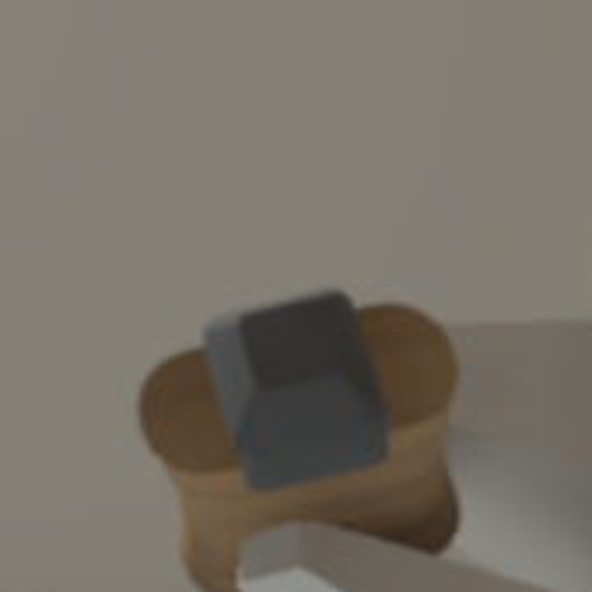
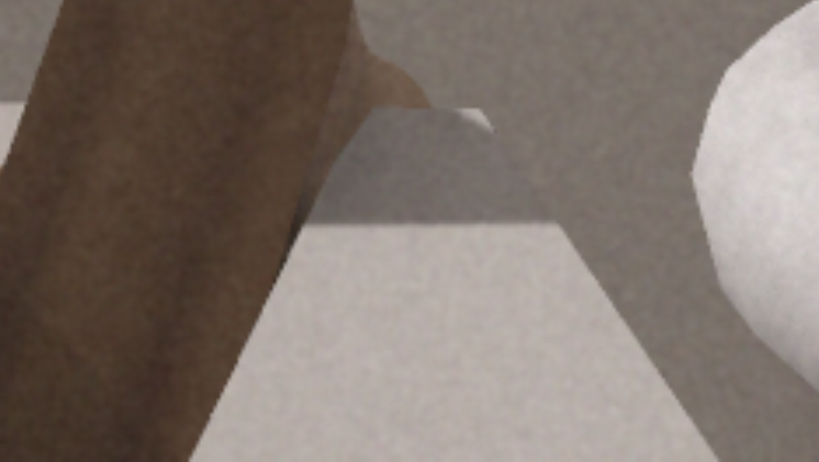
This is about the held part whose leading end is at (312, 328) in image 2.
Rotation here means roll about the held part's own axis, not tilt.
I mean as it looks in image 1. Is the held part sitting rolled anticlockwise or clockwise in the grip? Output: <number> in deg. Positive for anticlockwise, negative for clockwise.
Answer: 13
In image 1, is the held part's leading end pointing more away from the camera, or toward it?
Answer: Toward
